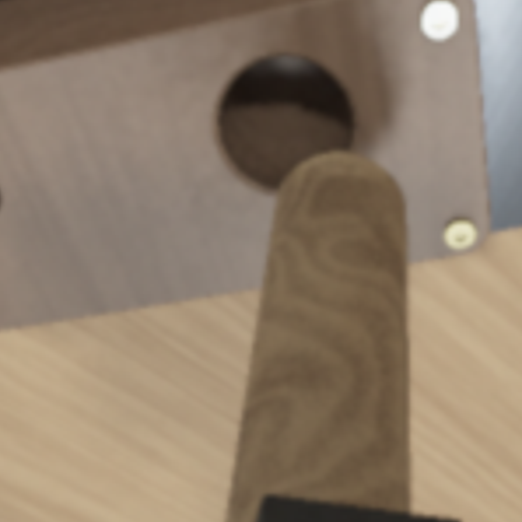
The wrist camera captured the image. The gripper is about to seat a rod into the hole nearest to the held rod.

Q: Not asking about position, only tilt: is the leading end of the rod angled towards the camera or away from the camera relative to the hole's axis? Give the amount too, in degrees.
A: 0.3° away

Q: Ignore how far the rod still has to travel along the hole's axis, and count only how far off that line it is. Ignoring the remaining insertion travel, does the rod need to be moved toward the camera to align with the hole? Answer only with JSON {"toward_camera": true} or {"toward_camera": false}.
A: {"toward_camera": true}

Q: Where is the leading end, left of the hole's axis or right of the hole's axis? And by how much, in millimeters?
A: 9.0 mm right

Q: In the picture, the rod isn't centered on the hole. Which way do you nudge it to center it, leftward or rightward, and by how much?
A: Leftward, 9.0 mm

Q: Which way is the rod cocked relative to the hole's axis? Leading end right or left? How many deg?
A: 2.1° right

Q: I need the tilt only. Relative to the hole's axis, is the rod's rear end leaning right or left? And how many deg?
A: 2.1° left
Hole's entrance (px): (286, 130)
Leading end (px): (340, 216)
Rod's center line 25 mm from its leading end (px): (333, 319)
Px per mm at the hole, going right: 6.2
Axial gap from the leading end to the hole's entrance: 20.9 mm
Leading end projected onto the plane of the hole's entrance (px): (340, 146)
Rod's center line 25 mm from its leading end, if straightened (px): (340, 320)
